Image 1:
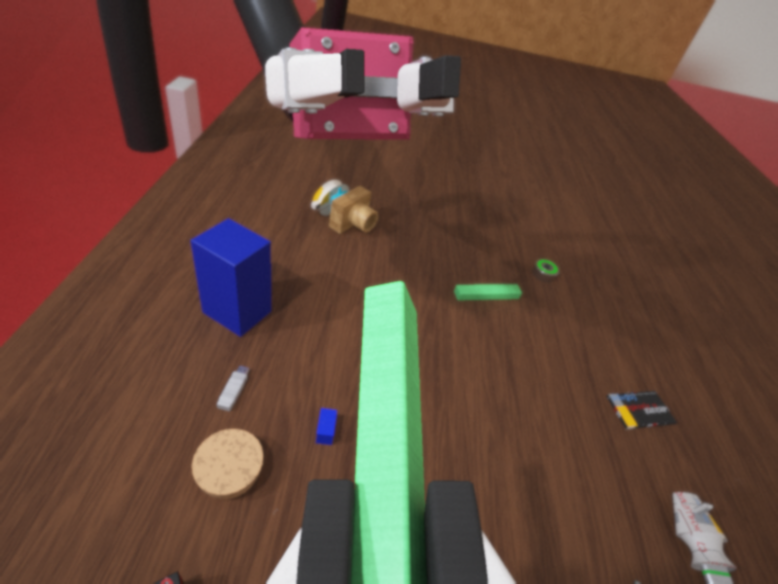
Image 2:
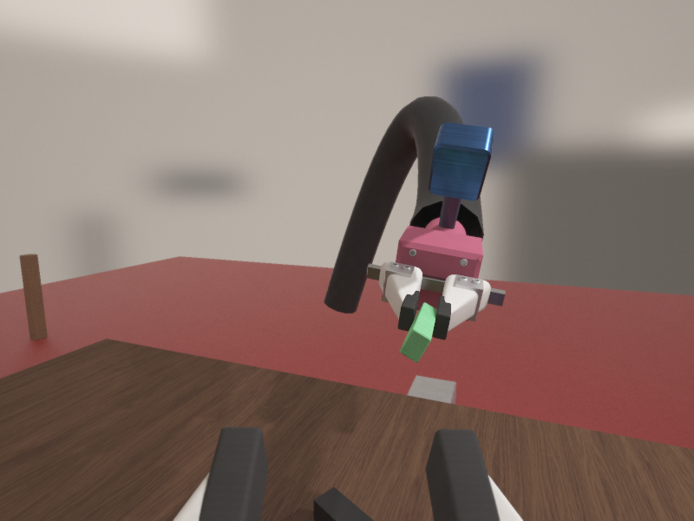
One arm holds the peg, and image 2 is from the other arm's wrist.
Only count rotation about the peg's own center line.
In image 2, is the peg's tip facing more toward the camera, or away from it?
toward

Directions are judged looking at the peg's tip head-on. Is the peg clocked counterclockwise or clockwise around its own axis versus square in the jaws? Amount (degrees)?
18.5° clockwise

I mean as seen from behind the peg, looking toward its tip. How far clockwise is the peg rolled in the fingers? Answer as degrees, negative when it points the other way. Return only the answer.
-18.5
